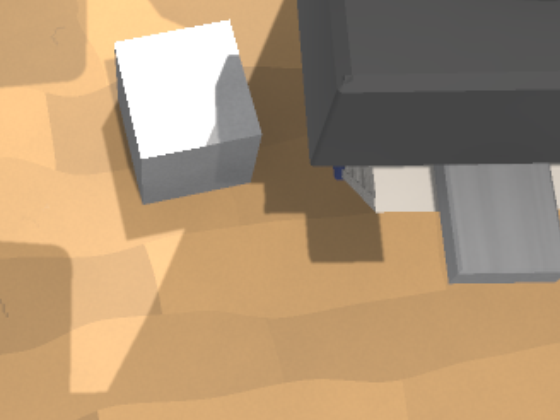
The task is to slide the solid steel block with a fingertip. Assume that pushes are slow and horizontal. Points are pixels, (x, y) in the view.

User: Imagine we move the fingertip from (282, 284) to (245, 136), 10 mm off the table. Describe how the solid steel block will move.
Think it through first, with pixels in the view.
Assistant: In the view, it goes mostly up.
The center of mass is at (184, 115). Projected to the push's height, it's at (184, 121).
The push's line passes right of the center of mass.
Pushing up, right of the center of mass, turns it counterclockwise.
Answer: It slides, and turns counterclockwise by about 35° (seen from above).
